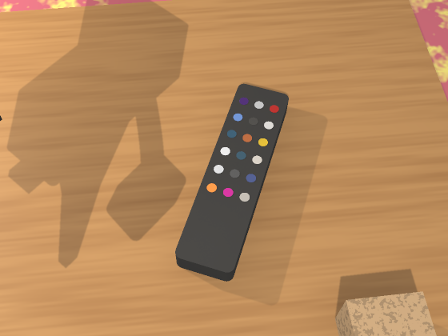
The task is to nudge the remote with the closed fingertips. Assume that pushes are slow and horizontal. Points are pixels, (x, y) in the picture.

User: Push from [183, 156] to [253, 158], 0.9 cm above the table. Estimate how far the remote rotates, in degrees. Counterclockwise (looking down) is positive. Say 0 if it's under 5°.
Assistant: -24
